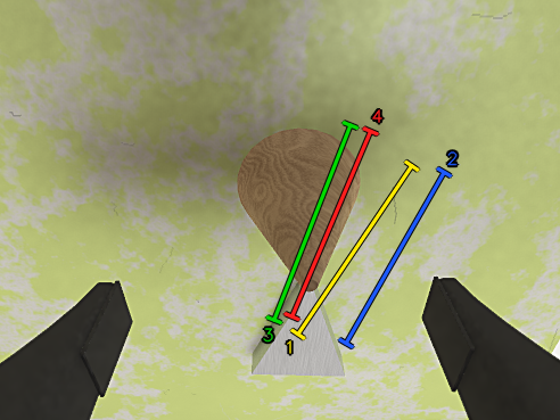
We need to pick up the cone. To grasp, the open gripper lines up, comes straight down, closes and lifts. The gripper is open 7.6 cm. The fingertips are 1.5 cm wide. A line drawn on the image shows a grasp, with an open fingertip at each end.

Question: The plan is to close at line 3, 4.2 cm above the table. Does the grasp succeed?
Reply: Yes.
